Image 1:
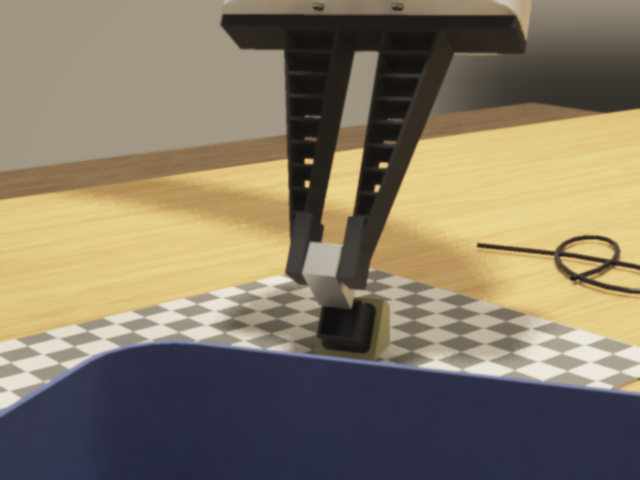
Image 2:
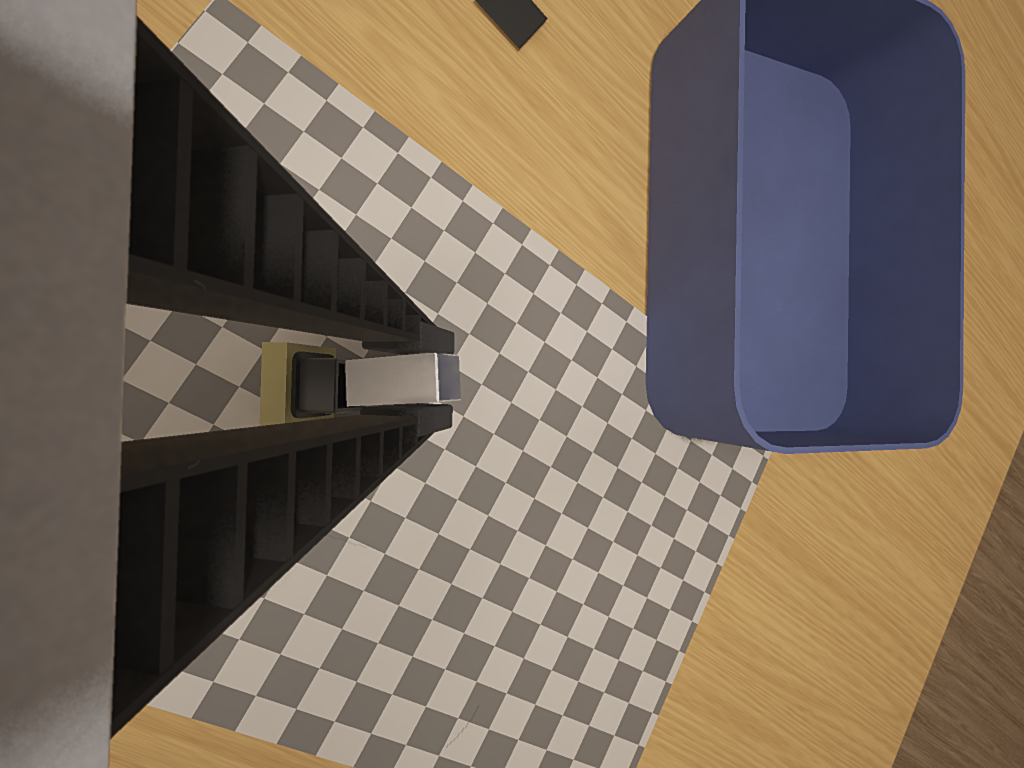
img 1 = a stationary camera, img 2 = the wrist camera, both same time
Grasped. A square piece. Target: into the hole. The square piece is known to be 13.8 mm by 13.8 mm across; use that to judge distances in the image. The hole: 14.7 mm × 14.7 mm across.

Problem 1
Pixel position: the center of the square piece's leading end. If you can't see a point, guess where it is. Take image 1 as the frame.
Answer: [338, 292]
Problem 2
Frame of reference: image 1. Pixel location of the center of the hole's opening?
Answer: [339, 318]
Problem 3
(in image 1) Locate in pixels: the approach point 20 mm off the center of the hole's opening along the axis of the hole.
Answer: [324, 306]
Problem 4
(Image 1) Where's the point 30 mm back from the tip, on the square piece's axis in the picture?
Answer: [323, 260]
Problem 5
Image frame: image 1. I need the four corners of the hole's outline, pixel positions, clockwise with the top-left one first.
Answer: [325, 300], [358, 303], [352, 337], [319, 334]
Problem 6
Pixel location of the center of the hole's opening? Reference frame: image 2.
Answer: [350, 385]
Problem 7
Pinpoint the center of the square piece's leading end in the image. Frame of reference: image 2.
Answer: [360, 383]
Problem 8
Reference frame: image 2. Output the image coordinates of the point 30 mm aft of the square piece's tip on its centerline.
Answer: [444, 377]
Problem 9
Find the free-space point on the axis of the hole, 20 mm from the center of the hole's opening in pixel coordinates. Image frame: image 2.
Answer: [405, 387]
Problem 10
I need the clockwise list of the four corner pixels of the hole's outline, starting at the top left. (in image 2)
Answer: [338, 363], [362, 364], [361, 406], [337, 408]
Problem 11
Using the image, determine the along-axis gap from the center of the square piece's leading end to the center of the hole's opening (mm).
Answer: 8.8 mm
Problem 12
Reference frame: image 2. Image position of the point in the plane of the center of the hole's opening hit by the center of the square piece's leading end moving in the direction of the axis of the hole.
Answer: [335, 382]
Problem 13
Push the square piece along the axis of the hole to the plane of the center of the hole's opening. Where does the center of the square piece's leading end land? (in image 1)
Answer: [345, 298]
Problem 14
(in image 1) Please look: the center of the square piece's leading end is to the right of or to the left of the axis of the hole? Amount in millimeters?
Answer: Right, 2.6 mm
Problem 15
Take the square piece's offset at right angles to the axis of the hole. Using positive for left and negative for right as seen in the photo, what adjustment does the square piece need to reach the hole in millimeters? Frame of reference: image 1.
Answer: +2.6 mm
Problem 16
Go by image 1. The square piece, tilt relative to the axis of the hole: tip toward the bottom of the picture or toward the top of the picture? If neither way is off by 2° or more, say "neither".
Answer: Down
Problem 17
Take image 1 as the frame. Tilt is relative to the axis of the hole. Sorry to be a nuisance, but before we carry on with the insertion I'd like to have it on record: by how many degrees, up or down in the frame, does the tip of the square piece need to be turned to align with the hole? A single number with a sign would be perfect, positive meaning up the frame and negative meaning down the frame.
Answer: +8.7°
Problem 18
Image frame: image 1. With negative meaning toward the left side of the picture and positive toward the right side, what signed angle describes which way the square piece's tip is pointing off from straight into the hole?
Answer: -6.0°
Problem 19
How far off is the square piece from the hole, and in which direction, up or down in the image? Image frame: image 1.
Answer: 8.7 mm up
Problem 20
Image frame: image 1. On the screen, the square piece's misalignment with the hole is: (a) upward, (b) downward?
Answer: (a) upward
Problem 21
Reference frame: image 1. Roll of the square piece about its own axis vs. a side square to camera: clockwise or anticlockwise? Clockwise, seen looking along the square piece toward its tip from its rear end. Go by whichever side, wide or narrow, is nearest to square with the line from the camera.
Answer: Clockwise
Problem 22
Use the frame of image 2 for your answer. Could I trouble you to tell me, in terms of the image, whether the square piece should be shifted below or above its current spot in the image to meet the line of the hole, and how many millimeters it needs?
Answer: Below, 0.9 mm
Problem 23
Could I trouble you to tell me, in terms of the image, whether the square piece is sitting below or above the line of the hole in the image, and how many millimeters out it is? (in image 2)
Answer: Above, 0.9 mm
